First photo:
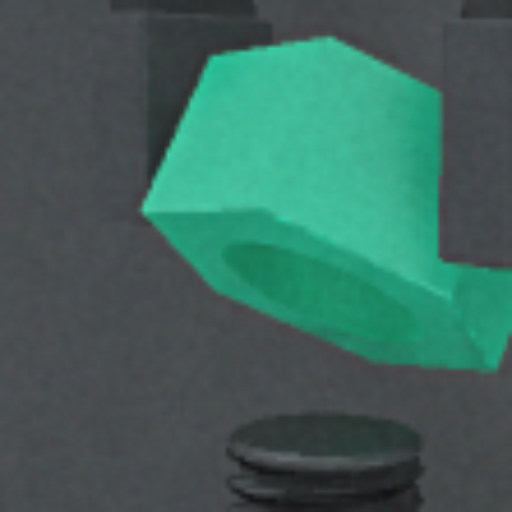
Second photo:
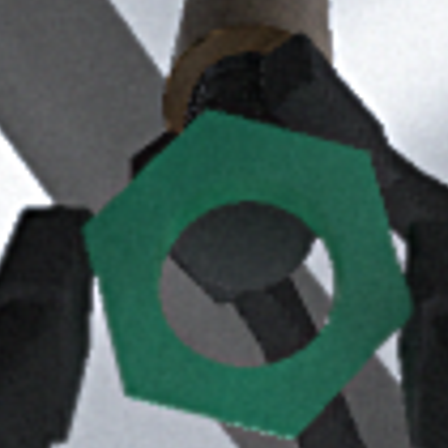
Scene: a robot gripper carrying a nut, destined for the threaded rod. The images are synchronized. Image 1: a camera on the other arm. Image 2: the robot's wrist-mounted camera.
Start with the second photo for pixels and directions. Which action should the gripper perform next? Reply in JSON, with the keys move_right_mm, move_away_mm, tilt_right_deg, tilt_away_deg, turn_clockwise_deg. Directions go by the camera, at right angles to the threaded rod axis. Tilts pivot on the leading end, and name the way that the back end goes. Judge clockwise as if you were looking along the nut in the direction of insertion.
{"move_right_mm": -0.8, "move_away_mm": -1.6, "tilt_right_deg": 0, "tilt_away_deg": 33, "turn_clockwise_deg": 0}
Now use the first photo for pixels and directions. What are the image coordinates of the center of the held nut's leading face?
(322, 294)
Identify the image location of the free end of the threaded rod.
(326, 433)
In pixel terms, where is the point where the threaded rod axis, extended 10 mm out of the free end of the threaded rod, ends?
(326, 334)
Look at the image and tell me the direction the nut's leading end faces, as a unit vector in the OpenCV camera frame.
[-0.35, 0.91, -0.22]
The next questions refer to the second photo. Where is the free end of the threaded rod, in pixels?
(244, 224)
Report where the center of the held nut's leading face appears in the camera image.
(247, 286)
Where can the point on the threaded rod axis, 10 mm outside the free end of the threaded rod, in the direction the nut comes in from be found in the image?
(242, 258)
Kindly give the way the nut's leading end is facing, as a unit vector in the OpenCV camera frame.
[-0.13, 0.24, 0.96]
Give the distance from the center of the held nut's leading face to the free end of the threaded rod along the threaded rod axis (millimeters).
14
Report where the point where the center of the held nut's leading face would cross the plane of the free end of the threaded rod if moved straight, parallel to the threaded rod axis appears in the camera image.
(250, 235)
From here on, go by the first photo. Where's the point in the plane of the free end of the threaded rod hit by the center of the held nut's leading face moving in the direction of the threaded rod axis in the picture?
(321, 437)
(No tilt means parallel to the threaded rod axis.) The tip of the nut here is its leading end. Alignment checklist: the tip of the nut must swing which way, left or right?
right
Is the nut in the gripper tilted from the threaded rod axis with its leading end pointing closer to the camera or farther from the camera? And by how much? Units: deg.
26° closer
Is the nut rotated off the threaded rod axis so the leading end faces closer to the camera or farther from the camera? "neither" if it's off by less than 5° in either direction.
closer
